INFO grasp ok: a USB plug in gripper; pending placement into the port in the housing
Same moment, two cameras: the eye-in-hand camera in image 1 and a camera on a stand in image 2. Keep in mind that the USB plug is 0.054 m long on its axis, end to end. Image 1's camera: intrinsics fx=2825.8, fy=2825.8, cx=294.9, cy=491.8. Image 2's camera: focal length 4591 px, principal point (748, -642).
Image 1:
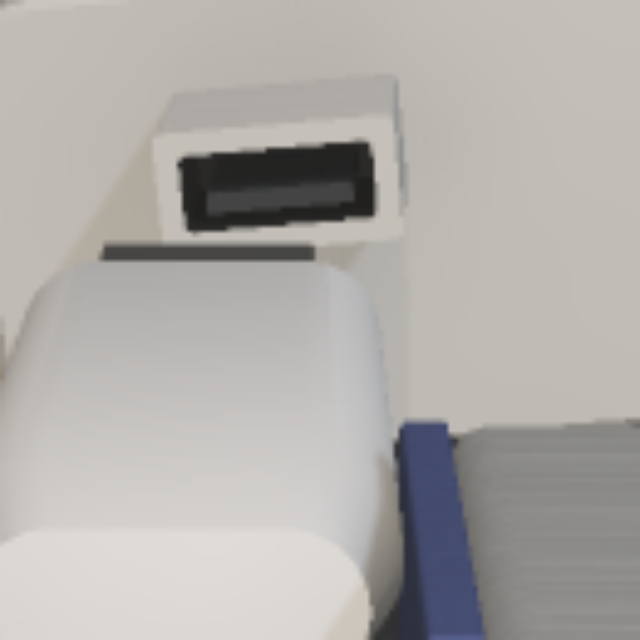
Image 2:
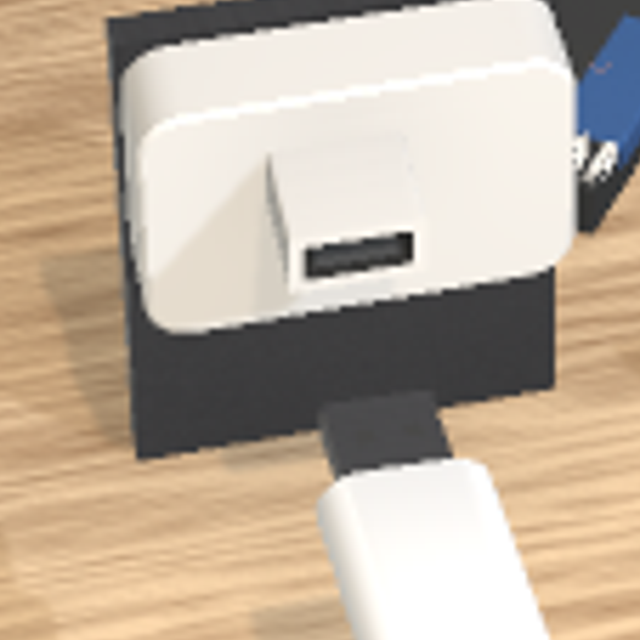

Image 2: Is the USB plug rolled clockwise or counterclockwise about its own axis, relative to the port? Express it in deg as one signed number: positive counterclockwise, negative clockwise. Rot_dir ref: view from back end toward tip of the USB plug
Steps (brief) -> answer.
Across its tip, its midline runs from (319, 418) to (428, 402)
Matched to the port, that would run from (319, 422) to (428, 398)
So it's rolled about 6° clockwise
Answer: -6
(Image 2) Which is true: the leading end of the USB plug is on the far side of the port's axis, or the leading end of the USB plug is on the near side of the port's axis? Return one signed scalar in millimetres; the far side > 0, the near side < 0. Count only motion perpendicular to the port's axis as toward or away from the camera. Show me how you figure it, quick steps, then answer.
Image 2: tip at (374, 410), port at (358, 255)
Image 1: tip at (208, 280), port at (277, 187)
Let g be the gap along the axis, d the offset away from image 2's camera, and s the offset to the right in image 2
s ≈ -2.6 mm
In image 2 it looks 16.1 mm out along the axis: 0.72 g + 0.69 d = 16.1
In image 1 it looks 6.1 mm out along the axis: 0.23 g + 0.85 d - 0.47 s = 6.1
Solving: g = 22.8 mm, d = -0.4 mm
Answer: -0.4
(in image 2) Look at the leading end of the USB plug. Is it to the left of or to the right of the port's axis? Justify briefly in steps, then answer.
Tip at (374, 410), port at (358, 255)
Gap along the axis ≈ 23.0 mm
Pushed straight in, it lands at (334, 259)
Its miss has a component of 23.7 px left
Scale that way ≈ 9.09 px/mm
Offset = 23.7 / 9.09 = 2.6 mm
Answer: left
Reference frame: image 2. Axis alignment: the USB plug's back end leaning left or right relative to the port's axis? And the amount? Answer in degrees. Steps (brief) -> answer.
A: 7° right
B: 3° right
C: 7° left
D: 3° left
Tip at (374, 410)
30 mm back along its center line: (445, 620)
If it were straight, that would be at (430, 626)
The difference has a component of 15.8 px right
At about 9.92 px/mm, that's 15.8 / 9.92 = 1.6 mm
Its back end leans asin(1.6 / 30) = 3° that way, so its tip points left
Answer: B
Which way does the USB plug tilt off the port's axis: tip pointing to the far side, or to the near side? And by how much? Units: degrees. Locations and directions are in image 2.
0°
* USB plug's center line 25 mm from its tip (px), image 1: (194, 404)
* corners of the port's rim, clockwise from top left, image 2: (301, 248), (414, 230), (414, 263), (302, 281)
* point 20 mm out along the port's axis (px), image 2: (393, 386)
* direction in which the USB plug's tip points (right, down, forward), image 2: [-0.31, -0.53, 0.79]
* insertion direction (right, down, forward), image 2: [-0.26, -0.55, 0.80]
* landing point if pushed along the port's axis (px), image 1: (237, 189)
